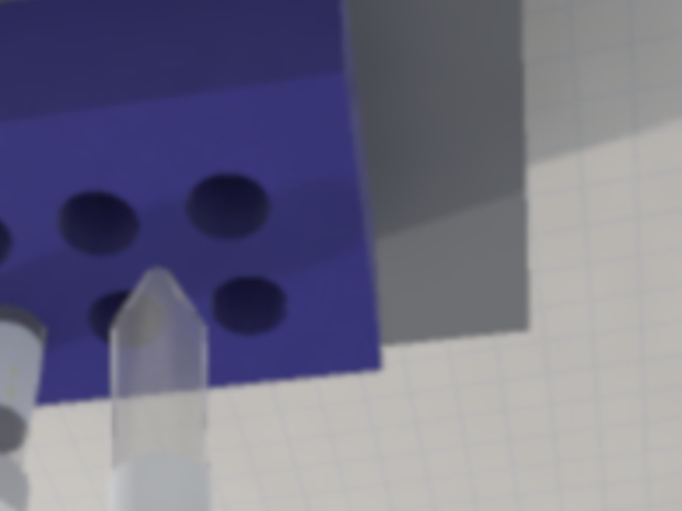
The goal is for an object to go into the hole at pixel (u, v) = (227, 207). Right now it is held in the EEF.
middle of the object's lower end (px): (158, 276)
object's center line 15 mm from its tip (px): (159, 388)
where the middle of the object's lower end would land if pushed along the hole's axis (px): (169, 152)
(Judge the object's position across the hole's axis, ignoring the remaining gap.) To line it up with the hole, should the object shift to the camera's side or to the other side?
the other side
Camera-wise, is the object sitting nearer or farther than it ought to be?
nearer
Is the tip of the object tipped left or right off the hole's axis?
left
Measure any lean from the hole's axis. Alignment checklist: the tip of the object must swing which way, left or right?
right
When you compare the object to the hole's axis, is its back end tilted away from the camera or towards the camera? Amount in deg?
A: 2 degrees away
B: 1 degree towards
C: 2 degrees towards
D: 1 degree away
A
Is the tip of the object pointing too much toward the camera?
Yes
